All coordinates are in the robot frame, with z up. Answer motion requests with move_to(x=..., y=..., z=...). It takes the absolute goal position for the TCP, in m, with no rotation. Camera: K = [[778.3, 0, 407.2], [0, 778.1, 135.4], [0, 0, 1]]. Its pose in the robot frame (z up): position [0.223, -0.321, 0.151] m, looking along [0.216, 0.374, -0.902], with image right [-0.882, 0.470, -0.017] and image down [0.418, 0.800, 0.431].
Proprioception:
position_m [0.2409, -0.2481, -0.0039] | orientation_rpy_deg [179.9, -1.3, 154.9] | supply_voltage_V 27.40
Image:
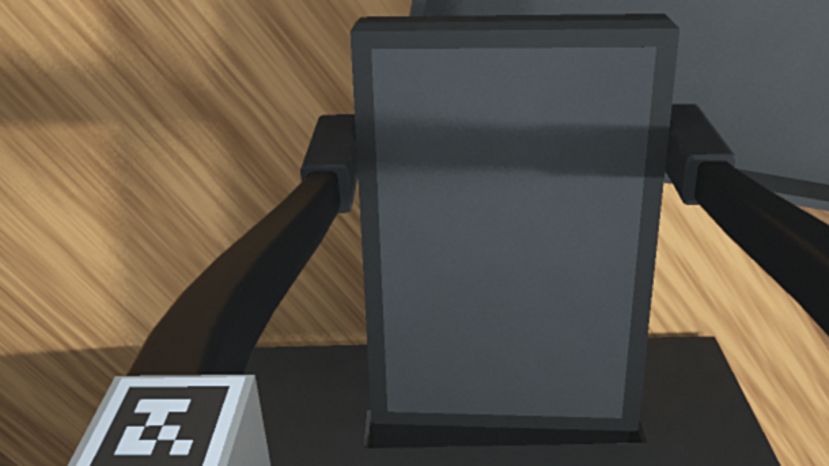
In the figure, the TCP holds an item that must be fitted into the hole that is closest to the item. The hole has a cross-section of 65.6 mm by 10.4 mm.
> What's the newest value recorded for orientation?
[179.9, -1.3, 154.9]
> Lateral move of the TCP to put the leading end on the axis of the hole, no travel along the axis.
move_to(x=0.2409, y=-0.2481, z=-0.0038)
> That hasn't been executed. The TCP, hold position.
move_to(x=0.2409, y=-0.2481, z=-0.0039)
